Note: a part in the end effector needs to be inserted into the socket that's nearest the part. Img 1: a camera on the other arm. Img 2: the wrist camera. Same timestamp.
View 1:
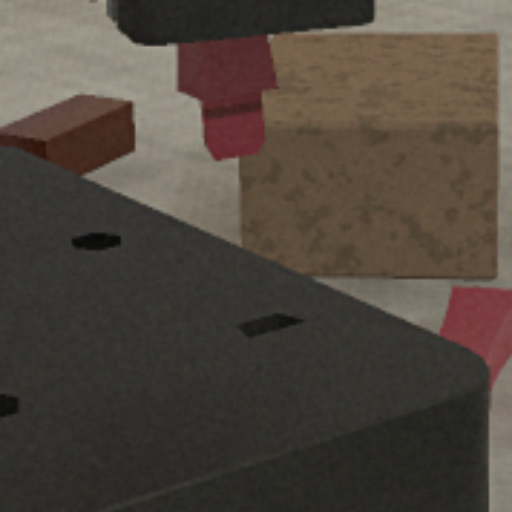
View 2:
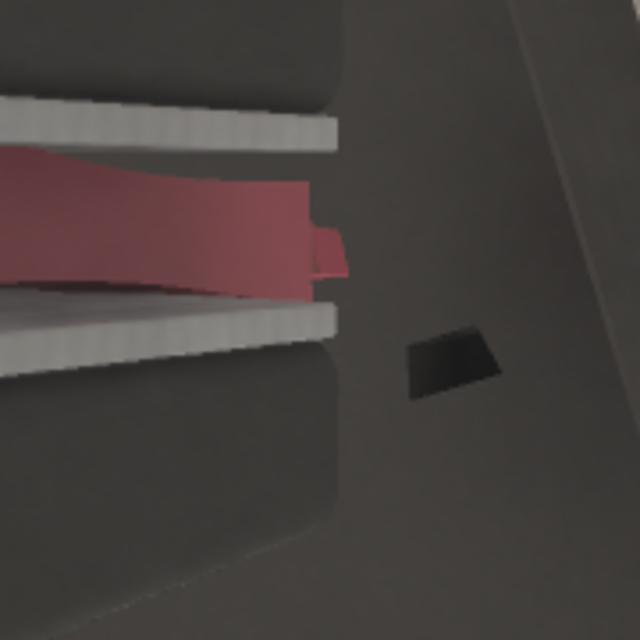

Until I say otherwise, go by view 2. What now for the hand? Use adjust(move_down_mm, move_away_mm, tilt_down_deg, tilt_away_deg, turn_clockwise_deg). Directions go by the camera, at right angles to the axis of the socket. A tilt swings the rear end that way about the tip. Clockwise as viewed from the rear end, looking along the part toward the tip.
adjust(7.0, 0.1, 5, -1, -13)
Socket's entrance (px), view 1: [267, 324]
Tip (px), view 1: [232, 155]
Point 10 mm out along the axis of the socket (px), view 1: [265, 225]
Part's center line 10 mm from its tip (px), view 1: [223, 53]
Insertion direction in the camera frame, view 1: [0.06, 0.95, 0.32]
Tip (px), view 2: [315, 257]
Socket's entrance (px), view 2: [448, 361]
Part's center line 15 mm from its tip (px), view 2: [158, 239]
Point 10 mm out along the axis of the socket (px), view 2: [370, 373]
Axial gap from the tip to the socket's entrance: 15.0 mm
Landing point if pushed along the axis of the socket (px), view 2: [436, 250]
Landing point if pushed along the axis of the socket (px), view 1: [236, 300]
